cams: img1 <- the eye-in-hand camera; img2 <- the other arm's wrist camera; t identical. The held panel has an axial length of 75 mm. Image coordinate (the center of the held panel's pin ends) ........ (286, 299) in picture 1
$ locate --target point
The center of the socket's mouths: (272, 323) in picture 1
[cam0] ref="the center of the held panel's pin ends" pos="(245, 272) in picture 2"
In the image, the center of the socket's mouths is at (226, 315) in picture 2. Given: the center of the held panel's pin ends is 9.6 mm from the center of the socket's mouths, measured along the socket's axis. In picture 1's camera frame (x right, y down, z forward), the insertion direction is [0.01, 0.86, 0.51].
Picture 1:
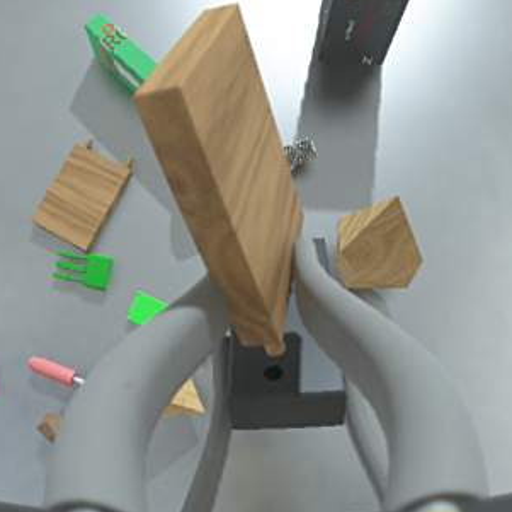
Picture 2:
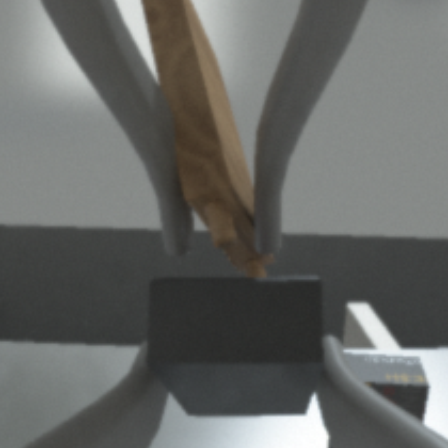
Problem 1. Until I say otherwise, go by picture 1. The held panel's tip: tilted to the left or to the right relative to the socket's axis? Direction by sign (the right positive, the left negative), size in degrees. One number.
14
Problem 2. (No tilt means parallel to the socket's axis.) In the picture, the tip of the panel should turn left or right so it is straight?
left
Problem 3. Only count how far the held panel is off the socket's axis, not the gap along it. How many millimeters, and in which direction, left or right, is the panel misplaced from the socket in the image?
4.1 mm, right
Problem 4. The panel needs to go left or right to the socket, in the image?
Left
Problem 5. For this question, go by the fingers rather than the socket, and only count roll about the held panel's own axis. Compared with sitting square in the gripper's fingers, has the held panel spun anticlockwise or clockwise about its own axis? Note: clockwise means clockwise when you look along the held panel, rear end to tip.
Clockwise
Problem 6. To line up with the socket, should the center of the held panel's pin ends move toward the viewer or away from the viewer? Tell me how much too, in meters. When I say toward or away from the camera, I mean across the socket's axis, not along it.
Toward, 0.0001 m
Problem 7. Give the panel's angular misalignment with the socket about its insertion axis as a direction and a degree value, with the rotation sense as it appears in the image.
clockwise 10 deg
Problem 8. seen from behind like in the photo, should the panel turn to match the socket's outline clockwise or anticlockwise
anticlockwise
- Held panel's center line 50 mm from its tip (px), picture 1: (229, 143)
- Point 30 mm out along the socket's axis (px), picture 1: (268, 241)
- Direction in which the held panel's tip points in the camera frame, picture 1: [0.25, 0.83, 0.49]
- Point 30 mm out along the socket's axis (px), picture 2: (227, 187)
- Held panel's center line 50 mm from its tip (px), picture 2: (197, 87)
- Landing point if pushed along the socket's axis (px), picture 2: (245, 315)
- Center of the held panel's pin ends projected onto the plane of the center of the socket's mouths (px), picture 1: (286, 322)
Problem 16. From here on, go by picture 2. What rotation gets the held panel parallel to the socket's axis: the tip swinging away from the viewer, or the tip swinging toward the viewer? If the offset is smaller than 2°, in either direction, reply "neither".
neither
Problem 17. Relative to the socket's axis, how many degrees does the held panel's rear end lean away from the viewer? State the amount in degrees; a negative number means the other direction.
1
